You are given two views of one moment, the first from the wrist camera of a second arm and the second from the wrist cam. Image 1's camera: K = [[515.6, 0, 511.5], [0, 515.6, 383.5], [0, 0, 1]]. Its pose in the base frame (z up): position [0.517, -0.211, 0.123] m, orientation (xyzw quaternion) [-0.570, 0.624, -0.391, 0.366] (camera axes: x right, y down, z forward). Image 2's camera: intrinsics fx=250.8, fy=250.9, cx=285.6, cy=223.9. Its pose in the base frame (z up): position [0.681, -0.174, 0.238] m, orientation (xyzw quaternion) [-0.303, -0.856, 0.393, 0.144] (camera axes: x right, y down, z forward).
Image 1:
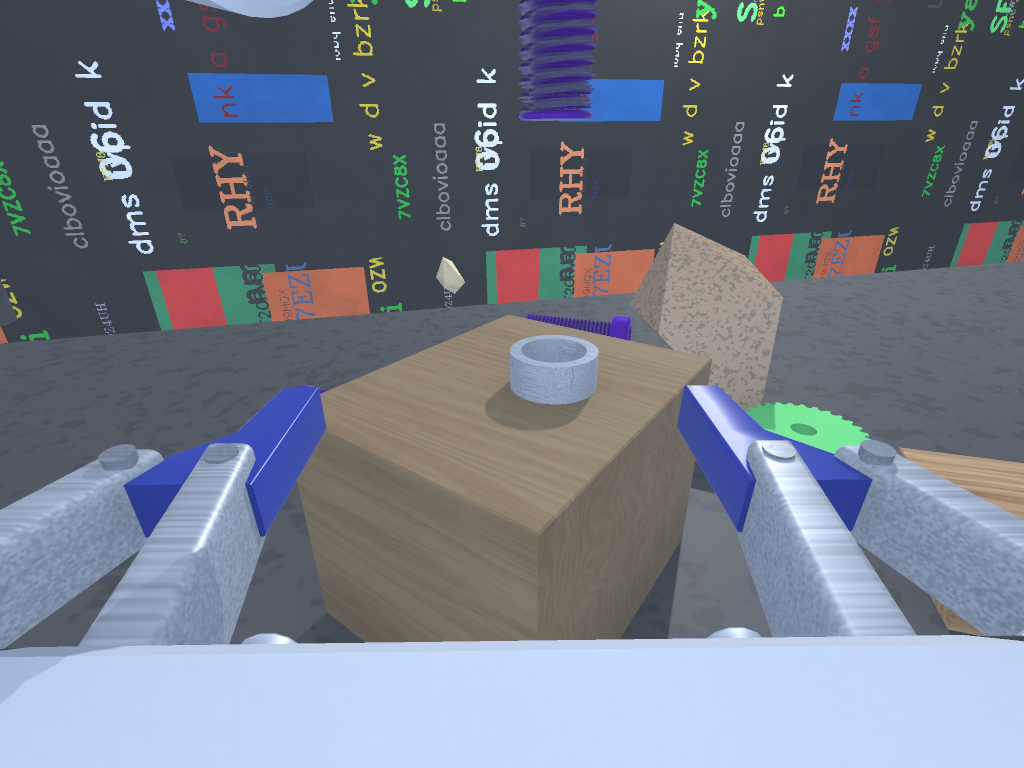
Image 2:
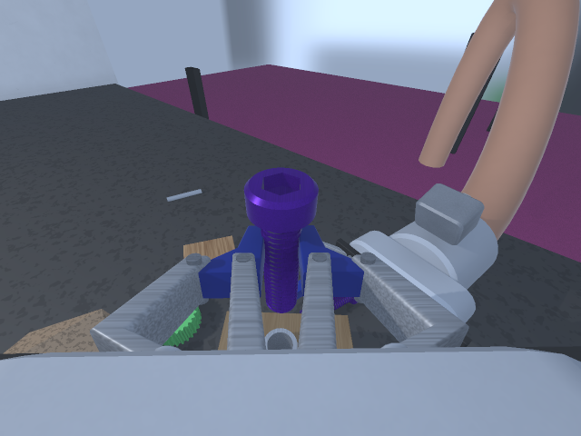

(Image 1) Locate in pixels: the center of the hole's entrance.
[553, 349]
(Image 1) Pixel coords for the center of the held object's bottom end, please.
[555, 119]
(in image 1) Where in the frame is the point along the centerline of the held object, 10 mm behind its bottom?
[557, 63]
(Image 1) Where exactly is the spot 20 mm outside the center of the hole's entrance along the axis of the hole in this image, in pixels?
[556, 270]
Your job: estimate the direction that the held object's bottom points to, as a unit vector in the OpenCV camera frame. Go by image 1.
[0.01, 0.90, 0.43]
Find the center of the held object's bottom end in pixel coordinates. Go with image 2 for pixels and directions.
[281, 299]
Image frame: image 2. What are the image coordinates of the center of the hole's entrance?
[280, 344]
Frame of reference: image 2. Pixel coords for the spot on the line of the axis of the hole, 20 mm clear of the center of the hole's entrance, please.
[279, 329]
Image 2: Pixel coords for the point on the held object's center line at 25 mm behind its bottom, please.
[281, 267]
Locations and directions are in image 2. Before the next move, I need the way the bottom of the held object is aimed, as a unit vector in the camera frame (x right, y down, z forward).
[-0.01, 0.76, 0.65]
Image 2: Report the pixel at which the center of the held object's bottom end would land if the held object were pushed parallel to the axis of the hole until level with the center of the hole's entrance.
[281, 345]
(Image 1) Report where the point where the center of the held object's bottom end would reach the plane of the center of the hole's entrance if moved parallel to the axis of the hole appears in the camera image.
[550, 350]
